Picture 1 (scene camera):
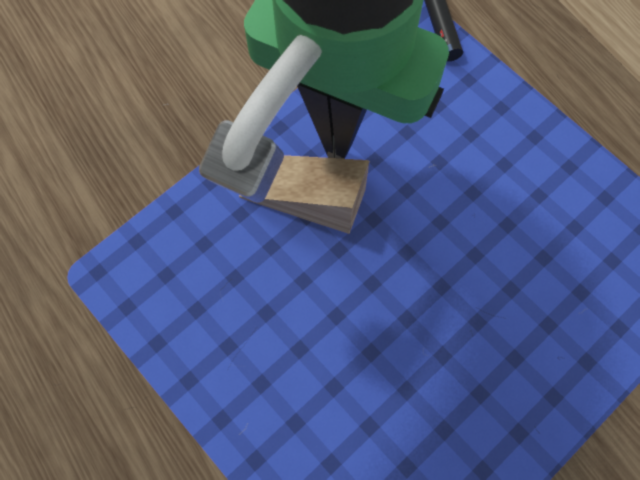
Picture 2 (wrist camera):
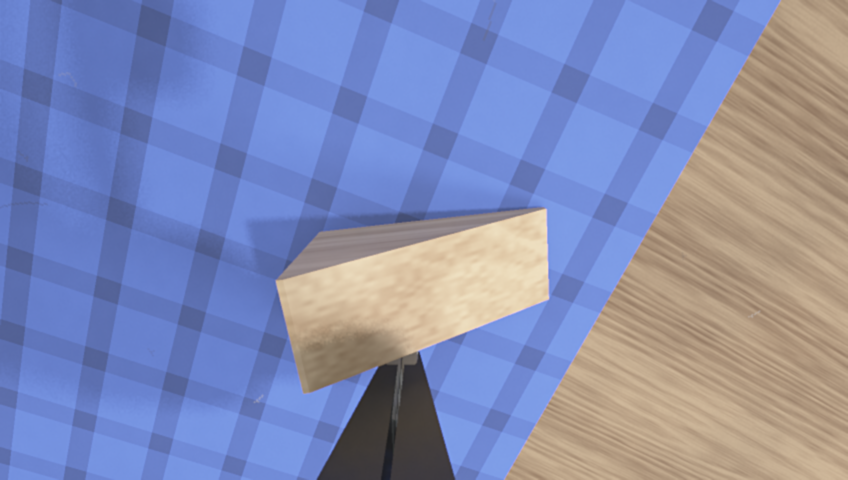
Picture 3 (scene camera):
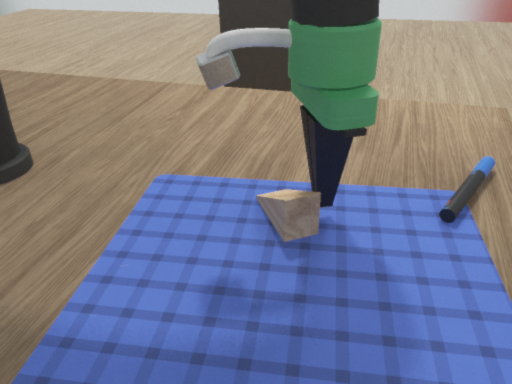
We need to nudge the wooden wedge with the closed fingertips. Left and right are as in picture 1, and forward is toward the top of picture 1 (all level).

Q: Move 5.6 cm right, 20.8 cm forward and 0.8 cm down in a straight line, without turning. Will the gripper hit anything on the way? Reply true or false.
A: true
